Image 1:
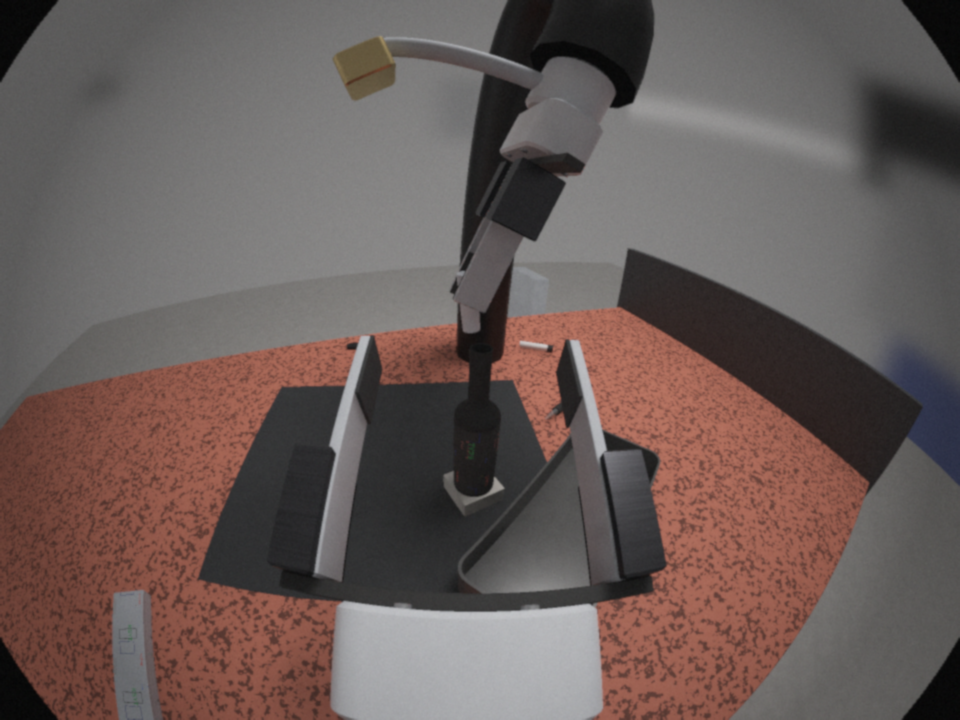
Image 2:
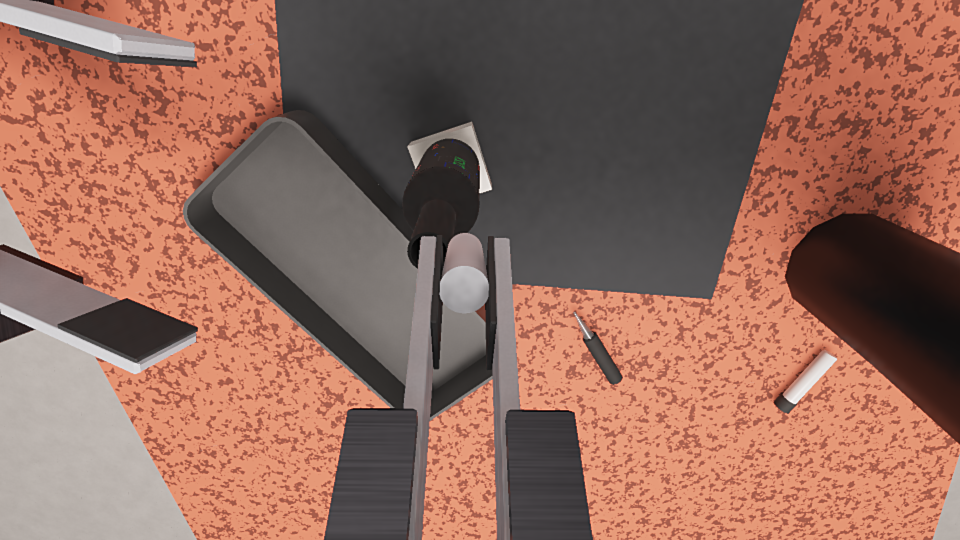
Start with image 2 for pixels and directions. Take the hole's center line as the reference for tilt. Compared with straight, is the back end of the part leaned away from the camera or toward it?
Toward the camera
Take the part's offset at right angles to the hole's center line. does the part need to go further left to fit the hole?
yes
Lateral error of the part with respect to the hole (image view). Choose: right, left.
Right
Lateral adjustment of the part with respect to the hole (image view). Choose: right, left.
Left
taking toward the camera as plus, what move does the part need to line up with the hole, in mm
-7.0 mm
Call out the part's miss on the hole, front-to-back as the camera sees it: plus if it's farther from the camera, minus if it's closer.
-7.0 mm
